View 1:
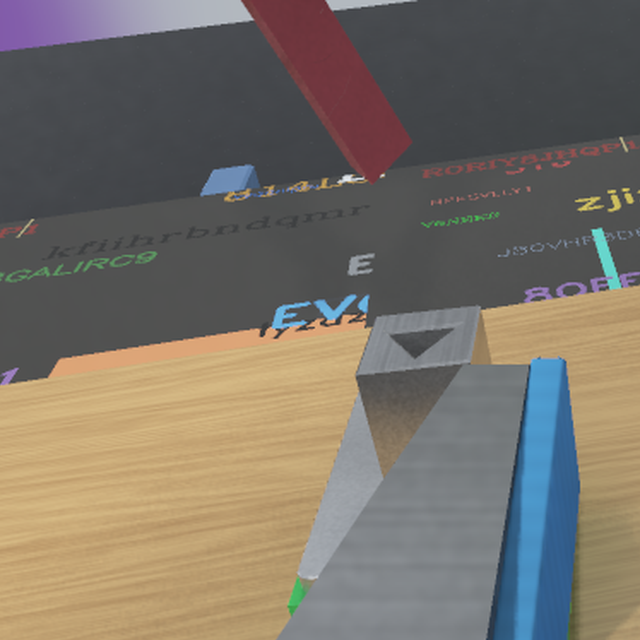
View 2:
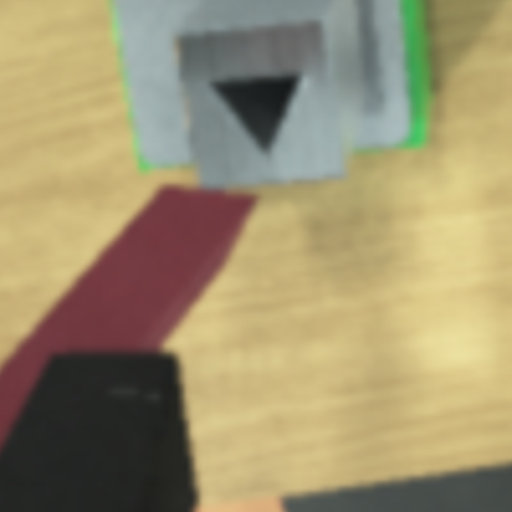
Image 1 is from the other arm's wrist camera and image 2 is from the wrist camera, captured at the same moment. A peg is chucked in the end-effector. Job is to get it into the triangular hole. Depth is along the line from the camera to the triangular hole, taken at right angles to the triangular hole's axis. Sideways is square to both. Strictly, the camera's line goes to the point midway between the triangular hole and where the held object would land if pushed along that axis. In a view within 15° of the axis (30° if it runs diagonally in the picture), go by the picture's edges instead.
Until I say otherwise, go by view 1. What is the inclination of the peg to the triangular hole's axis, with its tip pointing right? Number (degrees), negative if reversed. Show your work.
Tip at (378, 164)
20 mm back along its center line: (291, 28)
If it were straight, that would be at (342, 9)
The difference has a component of 54.2 px left
At about 8.36 px/mm, that's 54.2 / 8.36 = 6.5 mm
Its back end leans asin(6.5 / 20) = 19° that way, so its tip points right
Answer: 19

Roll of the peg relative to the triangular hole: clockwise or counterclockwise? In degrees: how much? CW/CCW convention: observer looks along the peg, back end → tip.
4 degrees clockwise

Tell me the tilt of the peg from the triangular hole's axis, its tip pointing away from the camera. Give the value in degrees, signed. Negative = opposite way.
4

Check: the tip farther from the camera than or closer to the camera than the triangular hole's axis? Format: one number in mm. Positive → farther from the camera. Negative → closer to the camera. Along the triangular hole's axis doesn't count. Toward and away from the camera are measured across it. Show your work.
View 1: tip at (378, 164), triangular hole at (420, 337)
View 2: tip at (215, 215), triangular hole at (259, 106)
Let g be the gap along the axis, d the offset away from view 1's camera, and s the offset to the right in view 1
s ≈ -0.1 mm
In view 1 it looks 23.6 mm out along the axis: 0.9 g + 0.43 d = 23.6
In view 2 it looks 10.2 mm out along the axis: 0.34 g - 0.65 d - 0.68 s = 10.2
Solving: g = 26.9 mm, d = -1.5 mm
Answer: -1.5

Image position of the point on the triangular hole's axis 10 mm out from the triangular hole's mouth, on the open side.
(405, 275)

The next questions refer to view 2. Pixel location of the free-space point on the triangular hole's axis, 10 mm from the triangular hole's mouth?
(243, 137)

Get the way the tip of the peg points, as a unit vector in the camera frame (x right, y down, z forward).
[0.29, -0.66, 0.70]

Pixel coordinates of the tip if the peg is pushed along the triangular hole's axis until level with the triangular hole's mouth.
(263, 118)

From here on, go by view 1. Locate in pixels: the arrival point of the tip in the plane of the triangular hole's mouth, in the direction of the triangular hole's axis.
(420, 341)

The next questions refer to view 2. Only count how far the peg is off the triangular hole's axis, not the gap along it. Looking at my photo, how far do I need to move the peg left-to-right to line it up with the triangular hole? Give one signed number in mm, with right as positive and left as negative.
-1.0 mm

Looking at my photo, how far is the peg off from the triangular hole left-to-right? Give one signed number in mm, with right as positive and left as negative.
+1.0 mm
